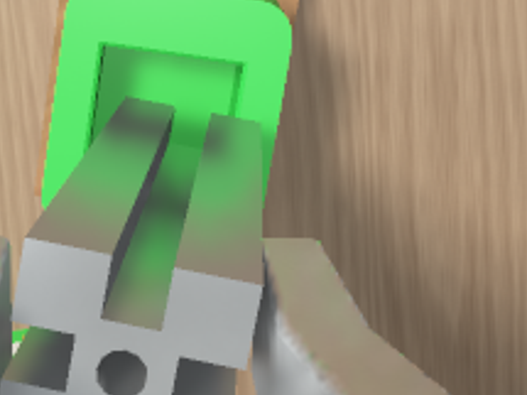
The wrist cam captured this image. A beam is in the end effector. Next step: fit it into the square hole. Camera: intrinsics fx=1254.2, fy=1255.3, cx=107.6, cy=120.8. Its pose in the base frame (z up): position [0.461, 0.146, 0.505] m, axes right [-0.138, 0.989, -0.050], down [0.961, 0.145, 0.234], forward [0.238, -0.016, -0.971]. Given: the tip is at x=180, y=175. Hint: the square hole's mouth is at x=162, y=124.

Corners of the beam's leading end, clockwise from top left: x=126, y=96, x=261, y=122, x=235, y=253, x=102, y=226
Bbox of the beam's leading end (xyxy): [102, 96, 261, 253]
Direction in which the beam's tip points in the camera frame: [0.12, -0.16, 0.98]
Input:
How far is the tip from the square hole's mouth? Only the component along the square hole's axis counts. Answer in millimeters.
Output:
Hard to tell when looking along the axis: probably 0 to 24 mm. A look from the side would settle it.
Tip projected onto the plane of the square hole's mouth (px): x=180, y=172
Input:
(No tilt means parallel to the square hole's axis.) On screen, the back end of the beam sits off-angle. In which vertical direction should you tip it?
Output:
Down
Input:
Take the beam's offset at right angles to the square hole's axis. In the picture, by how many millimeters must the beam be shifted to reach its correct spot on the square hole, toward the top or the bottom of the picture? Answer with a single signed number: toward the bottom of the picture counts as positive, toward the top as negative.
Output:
-10.9 mm
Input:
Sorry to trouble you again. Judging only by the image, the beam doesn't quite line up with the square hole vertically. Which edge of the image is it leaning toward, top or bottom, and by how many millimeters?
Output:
Bottom, 10.9 mm
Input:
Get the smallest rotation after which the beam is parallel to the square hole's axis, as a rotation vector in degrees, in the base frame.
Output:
[-4, 3, 0]
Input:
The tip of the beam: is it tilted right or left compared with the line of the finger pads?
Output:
Right
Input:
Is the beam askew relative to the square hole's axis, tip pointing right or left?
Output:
Right
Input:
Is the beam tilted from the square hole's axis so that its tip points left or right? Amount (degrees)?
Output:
4° right
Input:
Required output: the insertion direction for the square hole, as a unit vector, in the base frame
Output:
[0.00, 0.00, -1.00]
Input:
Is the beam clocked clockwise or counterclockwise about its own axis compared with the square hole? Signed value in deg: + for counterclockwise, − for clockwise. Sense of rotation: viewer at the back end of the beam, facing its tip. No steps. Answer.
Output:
-2
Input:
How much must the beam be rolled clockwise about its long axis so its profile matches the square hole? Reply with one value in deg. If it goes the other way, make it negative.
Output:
-2
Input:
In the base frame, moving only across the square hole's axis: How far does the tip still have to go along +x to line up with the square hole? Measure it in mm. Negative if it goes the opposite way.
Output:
-10.2
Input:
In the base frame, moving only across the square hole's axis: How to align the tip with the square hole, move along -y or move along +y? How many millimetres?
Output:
5.7 mm -y
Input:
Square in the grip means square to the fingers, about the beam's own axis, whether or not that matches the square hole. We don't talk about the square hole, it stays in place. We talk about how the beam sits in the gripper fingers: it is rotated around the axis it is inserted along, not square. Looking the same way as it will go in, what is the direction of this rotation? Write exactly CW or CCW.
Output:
CW
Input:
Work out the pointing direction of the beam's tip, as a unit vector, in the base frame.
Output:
[0.06, 0.08, -1.00]
